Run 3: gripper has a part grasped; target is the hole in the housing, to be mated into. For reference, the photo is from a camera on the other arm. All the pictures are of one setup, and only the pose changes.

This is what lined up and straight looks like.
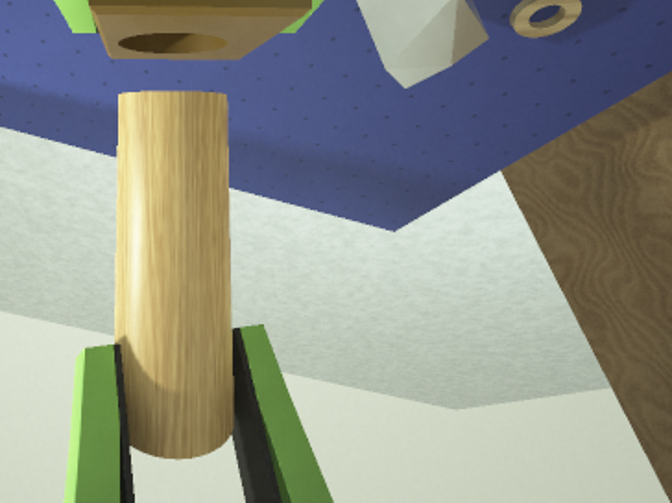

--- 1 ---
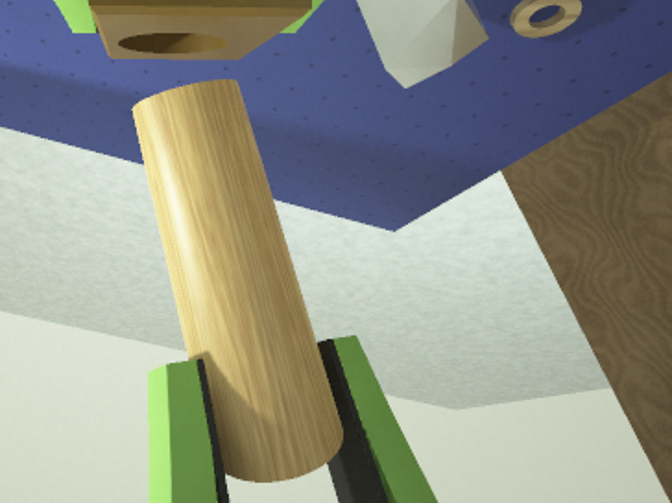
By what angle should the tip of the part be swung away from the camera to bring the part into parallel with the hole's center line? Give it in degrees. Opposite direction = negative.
-7
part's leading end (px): (185, 97)
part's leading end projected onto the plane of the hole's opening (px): (184, 44)

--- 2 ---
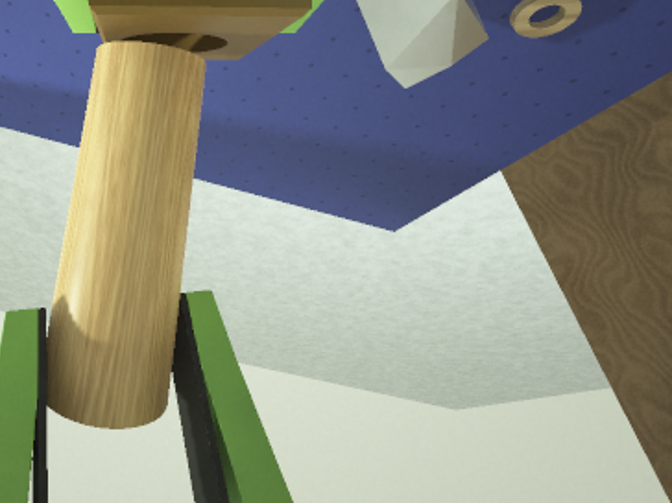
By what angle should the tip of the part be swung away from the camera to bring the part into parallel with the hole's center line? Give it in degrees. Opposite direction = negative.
-5
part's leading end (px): (151, 58)
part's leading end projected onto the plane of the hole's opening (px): (151, 41)
